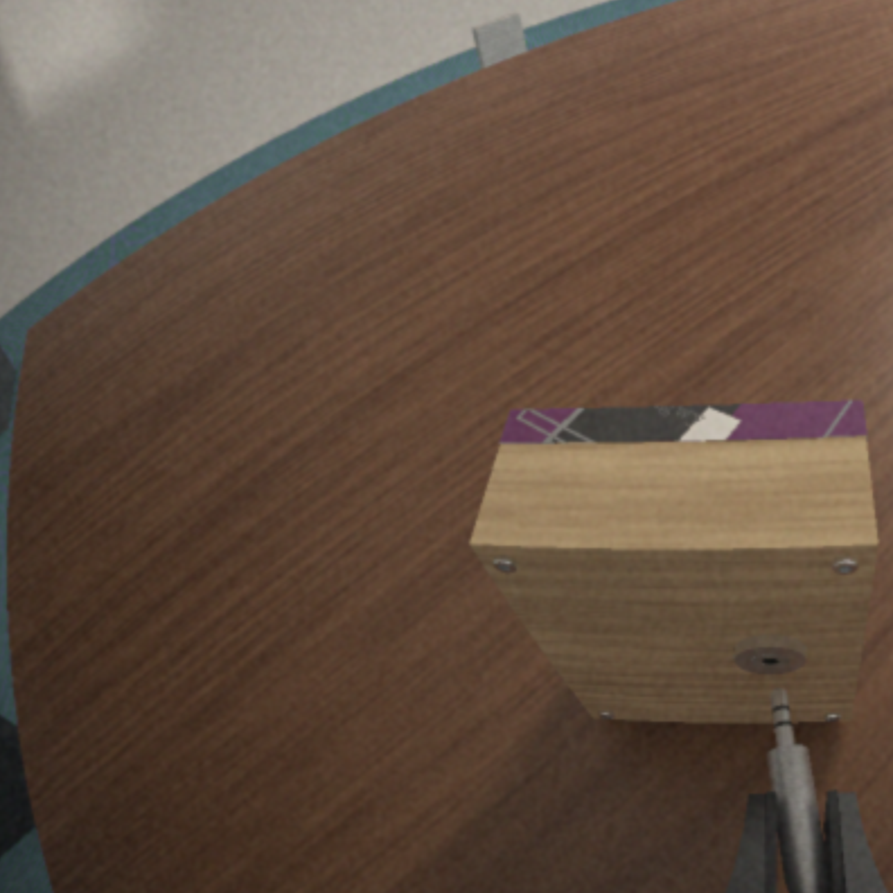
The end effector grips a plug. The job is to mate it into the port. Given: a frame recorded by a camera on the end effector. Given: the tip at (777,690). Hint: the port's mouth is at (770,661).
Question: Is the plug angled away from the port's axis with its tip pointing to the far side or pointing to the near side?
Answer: Far side
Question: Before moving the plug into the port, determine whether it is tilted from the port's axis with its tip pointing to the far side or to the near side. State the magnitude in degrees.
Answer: Far side, 6°
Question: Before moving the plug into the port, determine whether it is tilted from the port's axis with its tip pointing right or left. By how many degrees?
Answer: Left, 7°
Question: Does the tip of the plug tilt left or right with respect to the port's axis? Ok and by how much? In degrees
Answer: Left, 7°
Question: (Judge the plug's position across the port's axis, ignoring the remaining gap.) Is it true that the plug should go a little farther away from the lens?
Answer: Yes
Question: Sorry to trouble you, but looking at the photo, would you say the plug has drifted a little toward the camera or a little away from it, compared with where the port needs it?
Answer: toward
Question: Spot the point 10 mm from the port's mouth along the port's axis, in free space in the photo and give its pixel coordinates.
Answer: (770,703)
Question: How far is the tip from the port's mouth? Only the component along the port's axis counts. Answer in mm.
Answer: 9.8 mm
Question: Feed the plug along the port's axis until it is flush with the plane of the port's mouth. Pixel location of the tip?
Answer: (777,647)
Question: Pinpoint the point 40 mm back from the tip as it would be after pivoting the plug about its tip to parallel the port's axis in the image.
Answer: (778,885)
